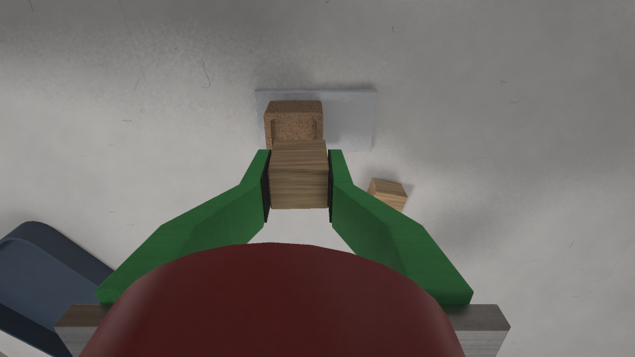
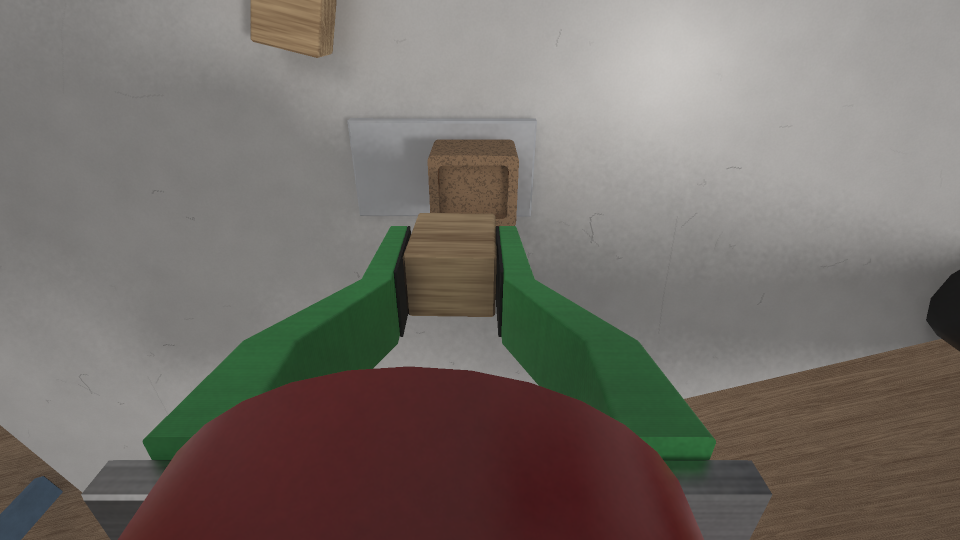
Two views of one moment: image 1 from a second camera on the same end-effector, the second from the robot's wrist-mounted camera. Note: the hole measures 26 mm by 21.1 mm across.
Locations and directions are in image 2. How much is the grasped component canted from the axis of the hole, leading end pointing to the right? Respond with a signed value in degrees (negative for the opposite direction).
+1

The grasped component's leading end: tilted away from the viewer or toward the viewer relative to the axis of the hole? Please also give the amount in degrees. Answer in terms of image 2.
Away, 1°

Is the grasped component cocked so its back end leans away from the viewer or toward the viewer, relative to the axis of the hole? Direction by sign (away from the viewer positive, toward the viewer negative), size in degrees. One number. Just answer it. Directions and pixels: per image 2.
-1

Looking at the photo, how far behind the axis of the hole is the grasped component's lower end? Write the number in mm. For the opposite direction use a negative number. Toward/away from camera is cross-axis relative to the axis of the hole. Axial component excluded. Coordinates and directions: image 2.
+3.7
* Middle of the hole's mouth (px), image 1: (294, 136)
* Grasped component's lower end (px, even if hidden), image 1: (300, 157)
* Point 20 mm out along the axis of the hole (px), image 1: (292, 151)
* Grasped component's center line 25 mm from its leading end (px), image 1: (299, 185)
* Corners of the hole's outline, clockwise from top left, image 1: (270, 118), (316, 118), (316, 153), (272, 153)
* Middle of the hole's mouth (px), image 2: (473, 193)
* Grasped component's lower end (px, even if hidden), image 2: (457, 240)
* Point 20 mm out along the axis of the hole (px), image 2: (472, 213)
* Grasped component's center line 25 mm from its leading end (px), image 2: (451, 280)
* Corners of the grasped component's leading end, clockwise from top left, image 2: (420, 213), (493, 214), (492, 265), (423, 264)
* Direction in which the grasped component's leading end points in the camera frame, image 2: [0.03, -0.48, 0.88]
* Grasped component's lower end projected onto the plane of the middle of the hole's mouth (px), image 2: (461, 201)
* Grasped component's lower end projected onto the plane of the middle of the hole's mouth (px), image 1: (301, 131)

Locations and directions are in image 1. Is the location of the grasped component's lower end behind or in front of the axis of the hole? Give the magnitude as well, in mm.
In front, 3.8 mm
